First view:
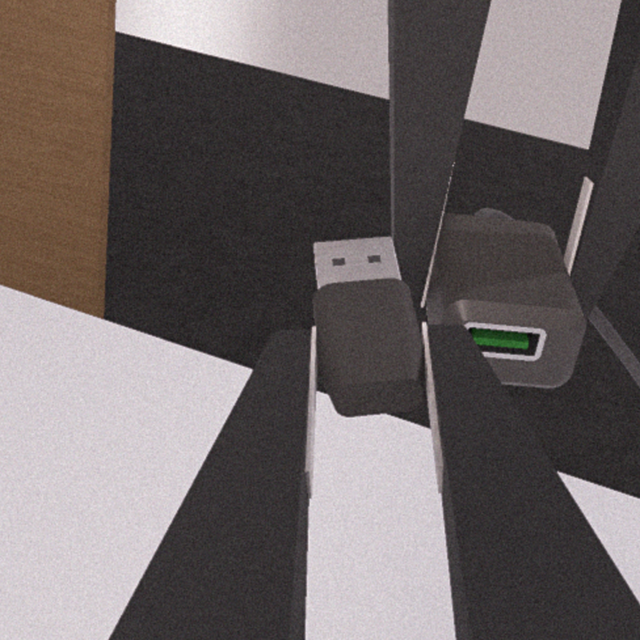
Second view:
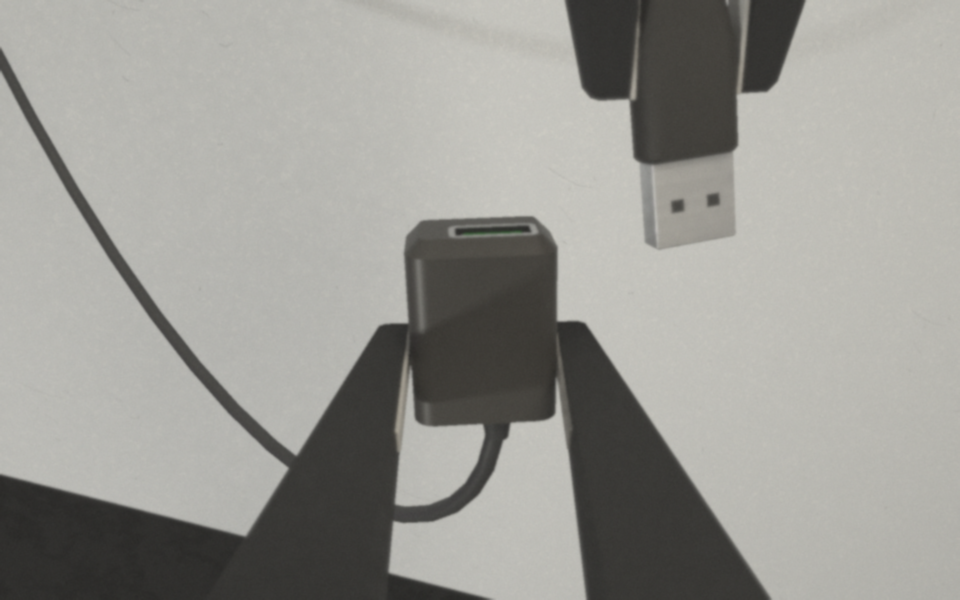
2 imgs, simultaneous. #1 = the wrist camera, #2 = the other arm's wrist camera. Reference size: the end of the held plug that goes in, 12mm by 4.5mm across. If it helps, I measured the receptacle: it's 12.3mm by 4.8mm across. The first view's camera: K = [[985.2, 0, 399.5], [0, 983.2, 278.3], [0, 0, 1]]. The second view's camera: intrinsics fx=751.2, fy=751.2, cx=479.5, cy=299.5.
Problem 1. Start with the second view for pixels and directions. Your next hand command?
Tilt the held plug's back end 7 degrees to the right and 3 degrees toward the viewer, pivoting on its tip. Turn it 9 degrees clockwise, as seen from its back end. Shift the held plug 30 mm to the left and 11 mm away from the viewer. Then push it straight in.

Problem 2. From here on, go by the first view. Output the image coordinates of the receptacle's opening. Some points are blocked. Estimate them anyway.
(502, 341)

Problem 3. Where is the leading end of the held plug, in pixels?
(353, 250)

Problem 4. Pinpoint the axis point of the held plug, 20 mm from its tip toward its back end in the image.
(367, 334)

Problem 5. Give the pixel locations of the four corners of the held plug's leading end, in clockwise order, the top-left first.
(313, 241), (391, 235), (391, 258), (315, 265)

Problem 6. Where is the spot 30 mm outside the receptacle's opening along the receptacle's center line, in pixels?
(530, 466)

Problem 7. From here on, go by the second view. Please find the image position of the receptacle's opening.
(492, 230)

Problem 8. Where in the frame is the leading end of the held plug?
(689, 240)

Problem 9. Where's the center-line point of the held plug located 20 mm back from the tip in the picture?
(682, 96)

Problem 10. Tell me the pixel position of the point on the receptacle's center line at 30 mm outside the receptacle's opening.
(488, 33)

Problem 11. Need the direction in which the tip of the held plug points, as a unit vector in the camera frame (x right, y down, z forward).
[0.13, 0.95, 0.29]

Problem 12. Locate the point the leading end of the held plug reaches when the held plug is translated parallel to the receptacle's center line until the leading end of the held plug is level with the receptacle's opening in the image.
(688, 253)

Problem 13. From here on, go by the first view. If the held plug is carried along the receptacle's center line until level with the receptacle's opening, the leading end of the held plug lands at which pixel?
(353, 243)

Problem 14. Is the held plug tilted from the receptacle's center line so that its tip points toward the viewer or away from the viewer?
toward

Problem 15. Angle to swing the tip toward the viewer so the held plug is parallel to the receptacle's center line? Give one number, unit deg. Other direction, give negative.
-6
